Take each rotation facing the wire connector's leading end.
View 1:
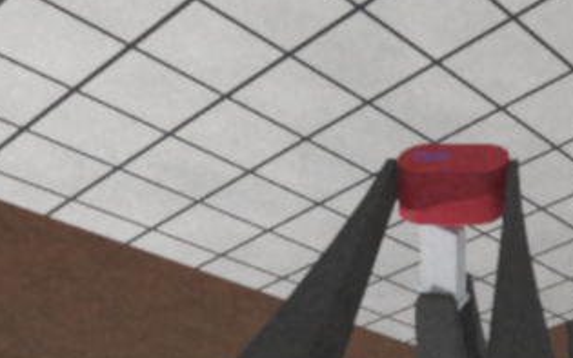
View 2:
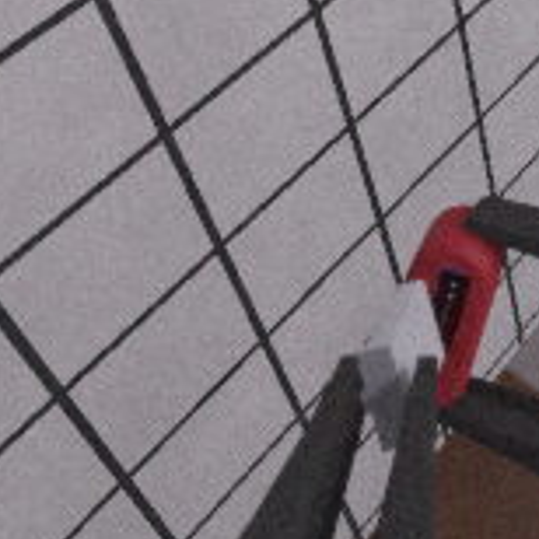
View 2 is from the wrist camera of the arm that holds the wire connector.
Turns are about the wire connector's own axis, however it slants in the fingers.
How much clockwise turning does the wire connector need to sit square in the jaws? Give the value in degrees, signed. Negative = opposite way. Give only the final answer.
-15
